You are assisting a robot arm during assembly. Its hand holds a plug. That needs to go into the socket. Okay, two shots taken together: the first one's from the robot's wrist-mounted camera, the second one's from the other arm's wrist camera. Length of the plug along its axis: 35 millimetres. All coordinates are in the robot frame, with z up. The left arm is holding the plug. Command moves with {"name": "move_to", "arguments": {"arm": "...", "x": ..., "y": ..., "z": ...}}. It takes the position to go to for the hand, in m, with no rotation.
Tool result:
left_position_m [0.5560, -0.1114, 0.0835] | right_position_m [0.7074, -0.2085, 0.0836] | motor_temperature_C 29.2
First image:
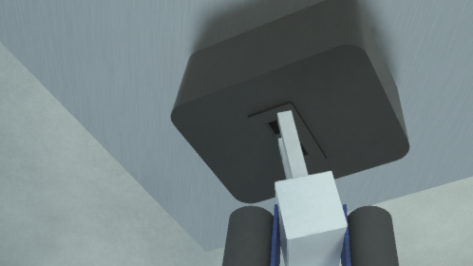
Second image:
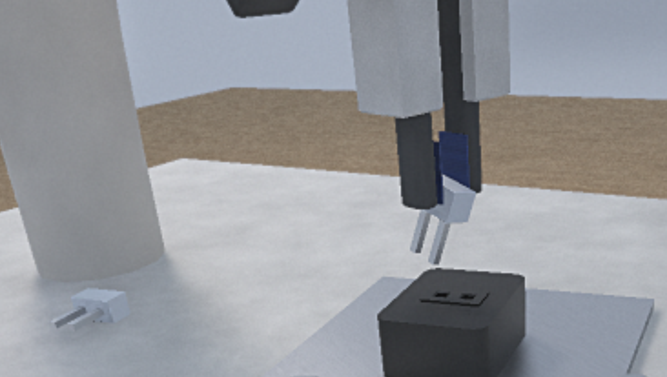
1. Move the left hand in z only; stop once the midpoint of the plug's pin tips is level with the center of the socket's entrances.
{"name": "move_to", "arguments": {"arm": "left", "x": 0.5560, "y": -0.1114, "z": 0.0701}}
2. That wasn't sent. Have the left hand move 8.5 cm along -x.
{"name": "move_to", "arguments": {"arm": "left", "x": 0.4710, "y": -0.1114, "z": 0.0835}}
